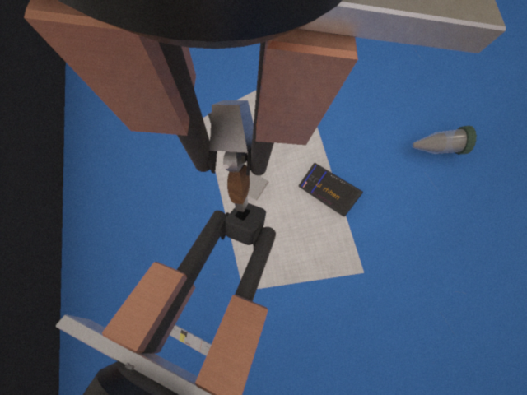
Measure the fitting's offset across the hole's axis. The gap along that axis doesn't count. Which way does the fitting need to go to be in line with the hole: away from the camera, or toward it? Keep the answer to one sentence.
It needs to go toward the camera.

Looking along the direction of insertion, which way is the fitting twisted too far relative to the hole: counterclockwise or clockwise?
counterclockwise

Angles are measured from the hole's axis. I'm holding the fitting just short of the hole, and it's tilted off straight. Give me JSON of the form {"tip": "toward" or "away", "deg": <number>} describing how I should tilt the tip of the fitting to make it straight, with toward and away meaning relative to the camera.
{"tip": "away", "deg": 5}

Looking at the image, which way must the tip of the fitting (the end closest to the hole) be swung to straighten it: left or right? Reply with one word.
left
